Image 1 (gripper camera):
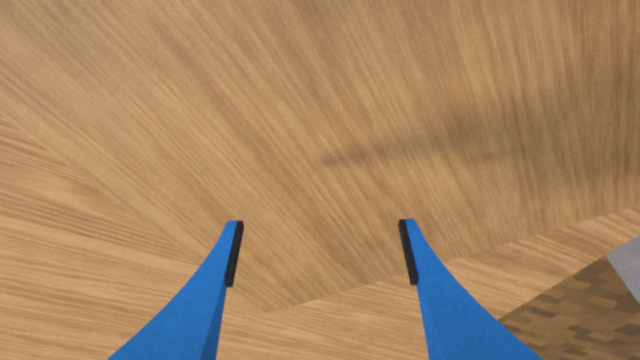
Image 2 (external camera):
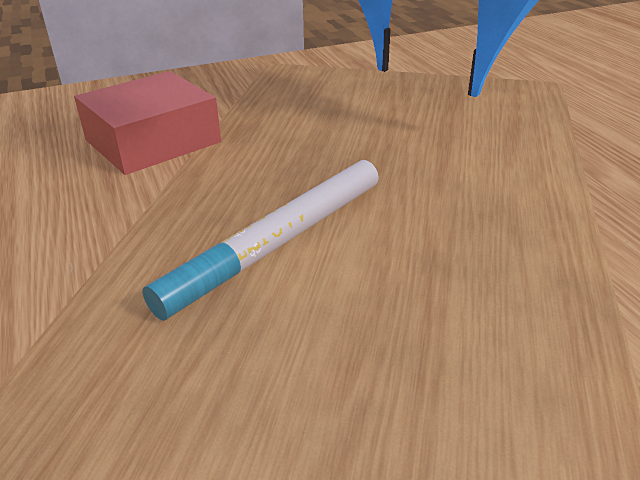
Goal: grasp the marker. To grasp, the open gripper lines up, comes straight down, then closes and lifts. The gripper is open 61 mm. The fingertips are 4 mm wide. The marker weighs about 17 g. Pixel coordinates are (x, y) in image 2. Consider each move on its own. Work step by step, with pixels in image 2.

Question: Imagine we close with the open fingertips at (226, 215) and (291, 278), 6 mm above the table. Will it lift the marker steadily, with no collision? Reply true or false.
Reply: Way in: clear.
The fingers overlap it by 10 mm from their tips.
Width at the pads: 16 mm
Once gripped, the pads press on it about 15° from head-on.
Weight: about 17 g
Center of mass: (275, 229), 13 mm horizontally from the middle of where it's gripped
The pads can hold that.
Answer: true

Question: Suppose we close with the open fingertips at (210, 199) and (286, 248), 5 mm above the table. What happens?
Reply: Way in: clear.
The fingers overlap it by 12 mm from their tips.
Width at the pads: 16 mm
Once gripped, the pads press on it head-on.
Weight: about 17 g
Center of mass: (275, 229), 3 mm horizontally from the middle of where it's gripped
The pads can hold that.
Answer: It's held firmly, and lifts cleanly.

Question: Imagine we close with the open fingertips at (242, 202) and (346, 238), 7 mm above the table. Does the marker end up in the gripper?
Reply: Way in: clear.
The fingers overlap it by 9 mm from their tips.
Width at the pads: 16 mm
Once gripped, the pads press on it about 10° from head-on.
Weight: about 17 g
Center of mass: (275, 229), 12 mm horizontally from the middle of where it's gripped
The pads can hold that.
Answer: Yes

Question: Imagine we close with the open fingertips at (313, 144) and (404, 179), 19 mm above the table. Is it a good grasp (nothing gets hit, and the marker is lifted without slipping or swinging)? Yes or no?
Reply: Way in: clear.
Between the pads: nothing. They close 3 mm short of it.
Answer: No

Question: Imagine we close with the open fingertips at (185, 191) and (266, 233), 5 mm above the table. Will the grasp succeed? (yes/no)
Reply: Way in: a finger hits the marker at (275, 216).
Answer: no

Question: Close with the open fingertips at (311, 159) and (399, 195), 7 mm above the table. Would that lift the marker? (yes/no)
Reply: Way in: clear.
The fingers overlap it by 9 mm from their tips.
Width at the pads: 15 mm
Once gripped, the pads press on it head-on.
Weight: about 17 g
Center of mass: (275, 229), 65 mm horizontally from the middle of where it's gripped
The pads can hold that.
Answer: yes

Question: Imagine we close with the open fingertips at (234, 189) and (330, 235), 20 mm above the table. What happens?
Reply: Way in: clear.
Between the pads: nothing. They close 3 mm short of it.
Answer: The fingers miss it, and close on air.
